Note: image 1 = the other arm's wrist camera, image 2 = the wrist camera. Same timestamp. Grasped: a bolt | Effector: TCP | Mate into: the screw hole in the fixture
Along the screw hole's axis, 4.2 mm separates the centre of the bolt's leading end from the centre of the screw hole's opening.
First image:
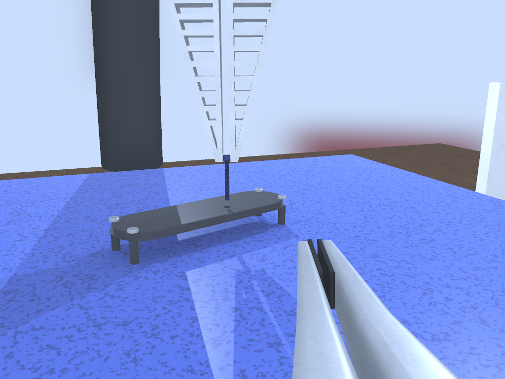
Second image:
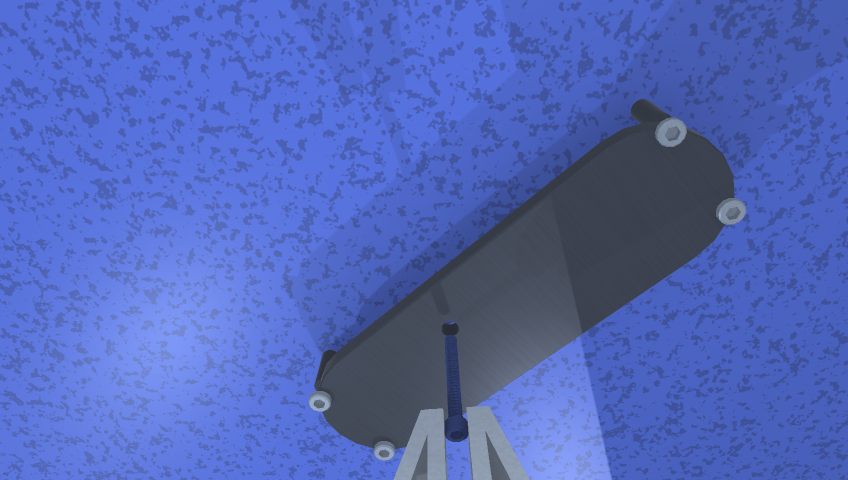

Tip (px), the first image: x=227, y=200
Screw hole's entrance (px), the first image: x=227, y=206
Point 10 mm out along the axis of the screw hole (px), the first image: x=227, y=190
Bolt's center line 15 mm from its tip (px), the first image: x=227, y=175
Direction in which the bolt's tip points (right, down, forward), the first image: [0.00, 0.99, 0.16]
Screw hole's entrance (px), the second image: x=450, y=328
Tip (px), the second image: x=450, y=339
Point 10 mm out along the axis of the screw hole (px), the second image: x=451, y=355
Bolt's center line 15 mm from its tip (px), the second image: x=453, y=386
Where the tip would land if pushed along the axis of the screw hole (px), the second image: x=450, y=328
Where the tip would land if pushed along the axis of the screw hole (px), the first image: x=227, y=206

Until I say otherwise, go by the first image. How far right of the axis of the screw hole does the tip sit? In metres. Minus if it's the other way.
0.0000

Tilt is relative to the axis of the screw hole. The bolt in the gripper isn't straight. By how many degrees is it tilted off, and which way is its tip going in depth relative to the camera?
5°, tip toward the camera

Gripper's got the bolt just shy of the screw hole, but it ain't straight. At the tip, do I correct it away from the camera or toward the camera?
Away

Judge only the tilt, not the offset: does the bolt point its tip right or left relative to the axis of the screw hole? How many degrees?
0°
